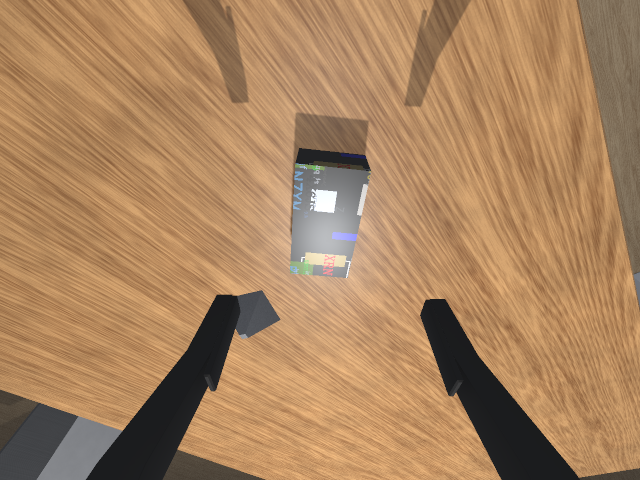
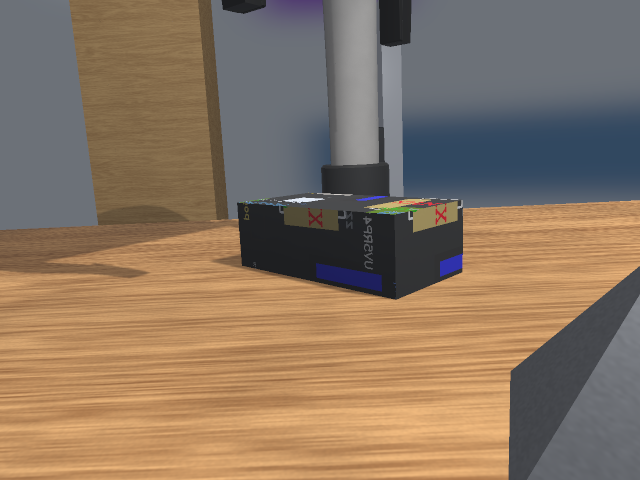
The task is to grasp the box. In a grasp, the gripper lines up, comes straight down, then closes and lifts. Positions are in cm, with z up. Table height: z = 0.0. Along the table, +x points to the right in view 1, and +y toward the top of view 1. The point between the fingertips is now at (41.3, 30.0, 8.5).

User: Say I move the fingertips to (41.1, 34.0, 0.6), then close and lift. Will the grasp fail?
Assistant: Yes.
